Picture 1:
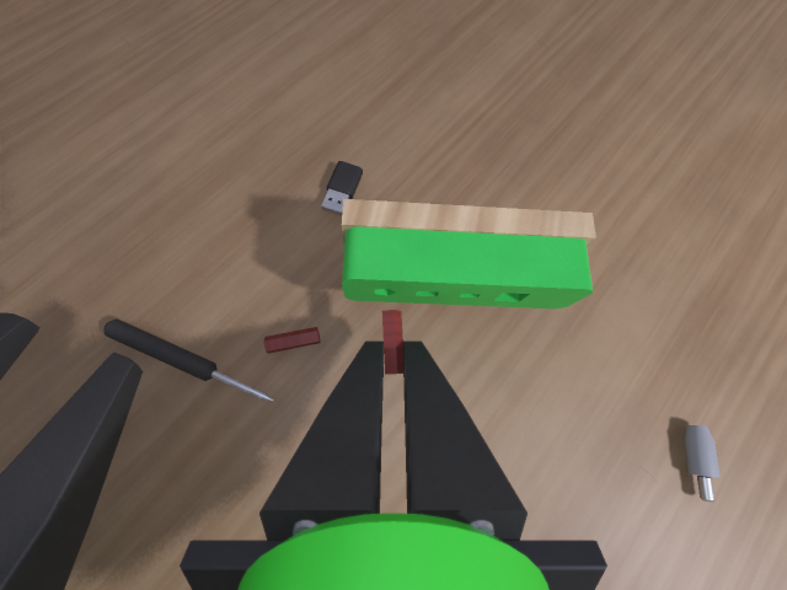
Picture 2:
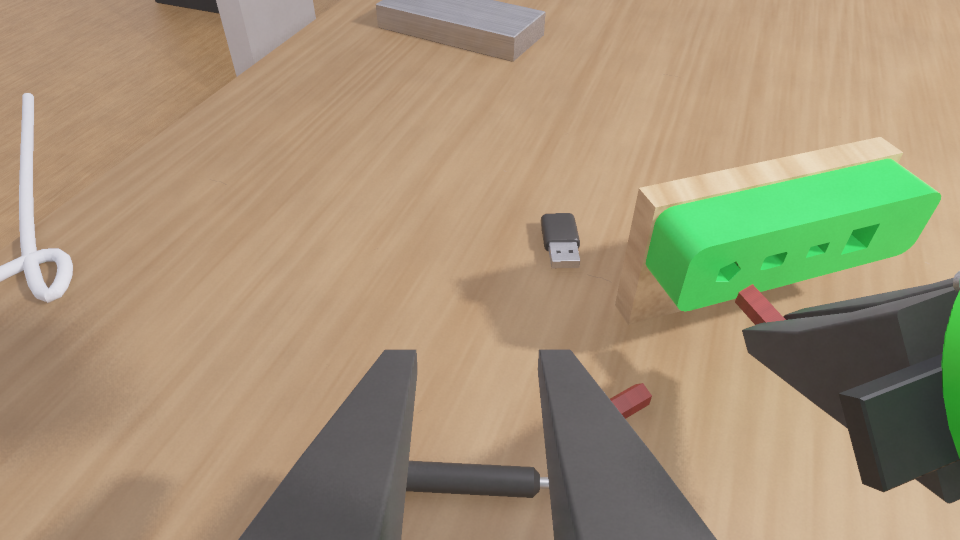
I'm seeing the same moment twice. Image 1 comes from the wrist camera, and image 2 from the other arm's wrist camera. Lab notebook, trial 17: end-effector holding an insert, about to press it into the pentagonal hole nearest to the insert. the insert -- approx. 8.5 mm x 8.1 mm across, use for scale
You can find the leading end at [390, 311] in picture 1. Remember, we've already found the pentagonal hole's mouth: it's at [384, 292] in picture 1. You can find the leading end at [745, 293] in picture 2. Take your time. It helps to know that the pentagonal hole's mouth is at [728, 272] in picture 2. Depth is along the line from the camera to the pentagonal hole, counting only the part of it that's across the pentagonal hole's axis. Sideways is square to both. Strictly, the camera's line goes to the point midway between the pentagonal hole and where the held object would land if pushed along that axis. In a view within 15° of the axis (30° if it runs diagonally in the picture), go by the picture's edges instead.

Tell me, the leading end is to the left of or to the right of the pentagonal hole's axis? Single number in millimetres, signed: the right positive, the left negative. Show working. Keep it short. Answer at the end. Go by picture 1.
Leading end at [390, 311], pentagonal hole at [384, 292]
Gap along the axis ≈ 7.1 mm
Pushed straight in, it lands at [391, 295]
Its miss has a component of 6.9 px to the right
Scale that way ≈ 2.37 px/mm
Offset = 6.9 / 2.37 = 2.9 mm
Answer: +2.9
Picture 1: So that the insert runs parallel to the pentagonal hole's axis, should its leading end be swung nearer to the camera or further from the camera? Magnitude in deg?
further, 5°
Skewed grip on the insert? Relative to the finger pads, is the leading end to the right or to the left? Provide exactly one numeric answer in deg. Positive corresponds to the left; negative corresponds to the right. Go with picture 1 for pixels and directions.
+3
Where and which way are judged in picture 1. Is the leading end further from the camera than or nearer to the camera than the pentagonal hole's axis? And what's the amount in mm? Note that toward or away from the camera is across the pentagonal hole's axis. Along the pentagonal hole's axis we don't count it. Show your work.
Picture 1: leading end at [390, 311], pentagonal hole at [384, 292]
Picture 2: leading end at [745, 293], pentagonal hole at [728, 272]
Let g be the gap along the axis, d the offset away from picture 1's camera, and s the offset to the right in picture 1
s ≈ 2.9 mm
In picture 1 it looks 8.1 mm out along the axis: 0.95 g + 0.31 d = 8.1
In picture 2 it looks -0.3 mm across the axis (right is positive): -0.61 d + 0.79 s = -0.3
Solving: g = 7.1 mm, d = 4.2 mm
Answer: further, 4.2 mm
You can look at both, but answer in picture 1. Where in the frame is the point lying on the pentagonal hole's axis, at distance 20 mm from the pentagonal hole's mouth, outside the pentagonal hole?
[382, 339]
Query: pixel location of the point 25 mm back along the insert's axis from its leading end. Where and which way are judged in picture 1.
[394, 371]
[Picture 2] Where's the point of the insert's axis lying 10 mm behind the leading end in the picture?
[765, 315]
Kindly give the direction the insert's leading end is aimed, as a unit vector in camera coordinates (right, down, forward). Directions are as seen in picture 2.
[-0.39, -0.68, 0.61]
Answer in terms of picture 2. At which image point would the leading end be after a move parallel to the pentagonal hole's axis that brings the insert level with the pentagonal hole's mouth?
[733, 279]
